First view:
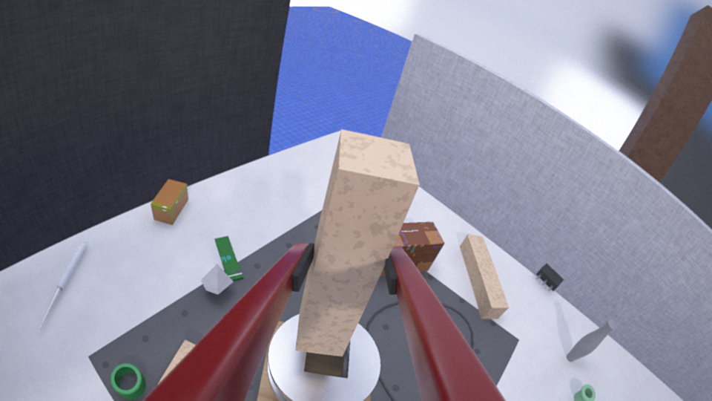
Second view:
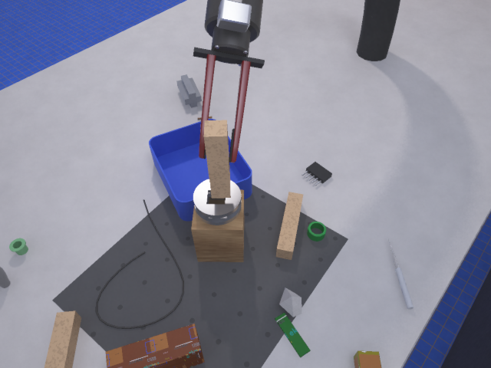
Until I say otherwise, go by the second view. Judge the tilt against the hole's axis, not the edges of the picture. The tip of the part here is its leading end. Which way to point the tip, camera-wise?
Toward the camera.
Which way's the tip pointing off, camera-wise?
Away from the camera.
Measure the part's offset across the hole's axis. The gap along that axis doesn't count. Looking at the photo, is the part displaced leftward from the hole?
No
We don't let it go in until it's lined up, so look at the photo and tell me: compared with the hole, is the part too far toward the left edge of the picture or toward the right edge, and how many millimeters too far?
Toward the right edge, 7.4 mm
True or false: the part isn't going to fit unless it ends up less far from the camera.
False
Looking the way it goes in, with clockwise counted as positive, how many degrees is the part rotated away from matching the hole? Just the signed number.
-3
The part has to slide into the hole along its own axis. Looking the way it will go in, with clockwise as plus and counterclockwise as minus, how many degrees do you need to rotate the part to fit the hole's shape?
+3°
